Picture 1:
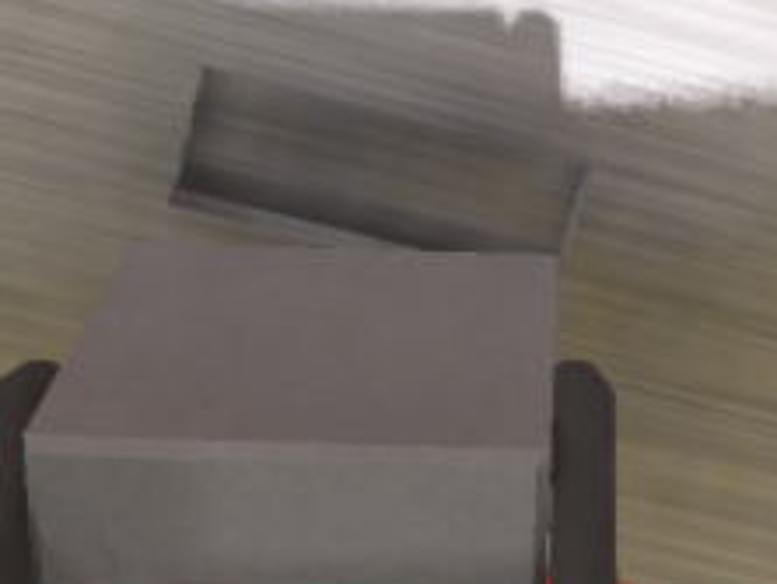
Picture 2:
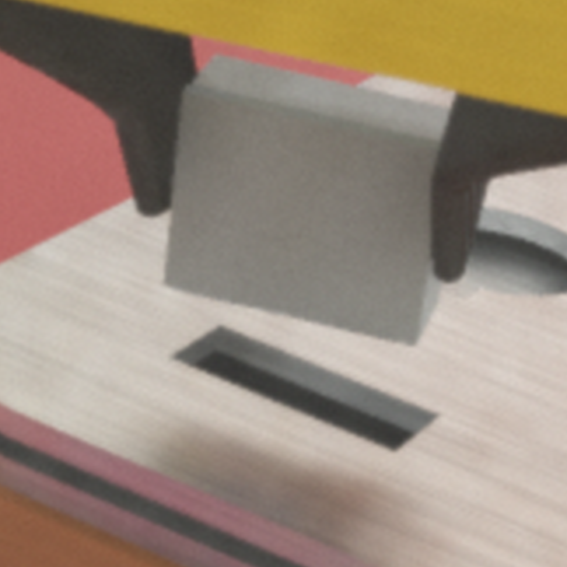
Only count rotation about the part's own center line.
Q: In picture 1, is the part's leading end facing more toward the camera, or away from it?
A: Away

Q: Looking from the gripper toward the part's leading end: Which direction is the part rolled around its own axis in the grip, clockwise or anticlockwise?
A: Clockwise
